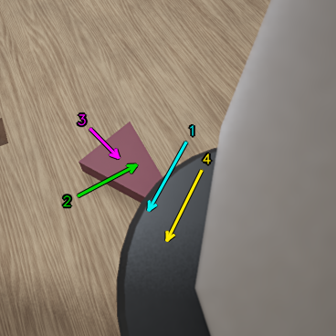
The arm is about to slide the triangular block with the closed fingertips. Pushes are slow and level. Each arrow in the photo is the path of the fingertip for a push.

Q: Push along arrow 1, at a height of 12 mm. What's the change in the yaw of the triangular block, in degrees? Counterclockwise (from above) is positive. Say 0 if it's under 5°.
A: -32
